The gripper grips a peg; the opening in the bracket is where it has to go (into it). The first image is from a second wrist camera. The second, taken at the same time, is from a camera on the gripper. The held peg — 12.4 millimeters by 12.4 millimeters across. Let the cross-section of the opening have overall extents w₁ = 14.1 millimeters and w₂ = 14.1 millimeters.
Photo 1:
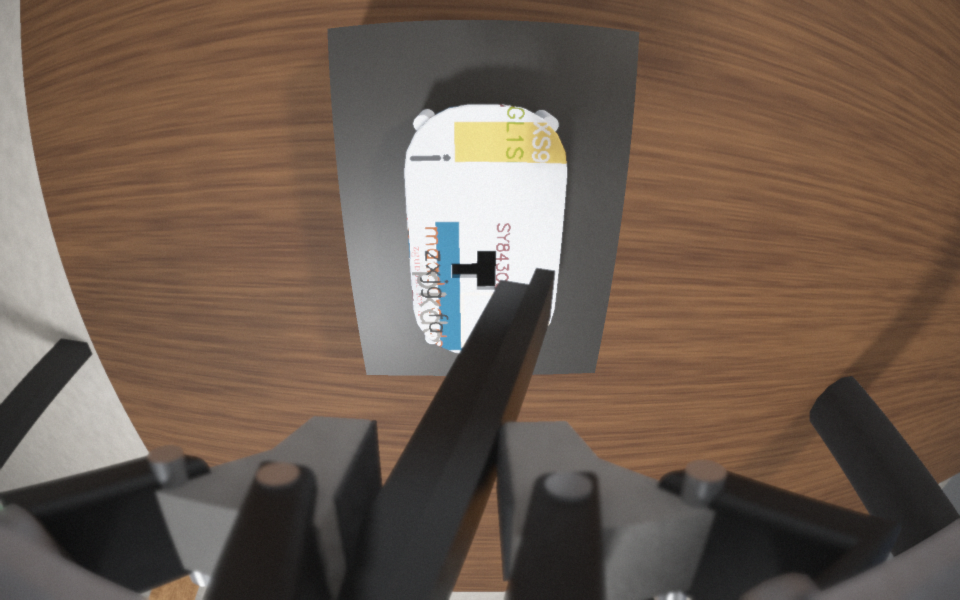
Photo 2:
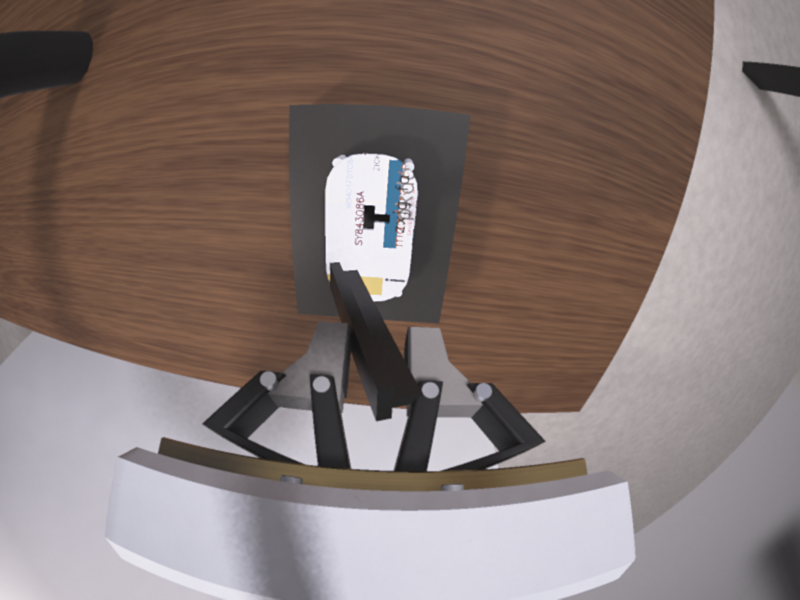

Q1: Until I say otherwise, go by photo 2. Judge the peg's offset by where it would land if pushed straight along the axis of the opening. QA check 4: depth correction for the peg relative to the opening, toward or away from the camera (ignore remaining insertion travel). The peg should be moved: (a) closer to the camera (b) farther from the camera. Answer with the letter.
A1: a
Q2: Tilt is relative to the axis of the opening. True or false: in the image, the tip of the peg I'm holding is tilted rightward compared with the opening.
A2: False
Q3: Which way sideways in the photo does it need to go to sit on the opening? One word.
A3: right
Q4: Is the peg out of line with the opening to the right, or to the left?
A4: left
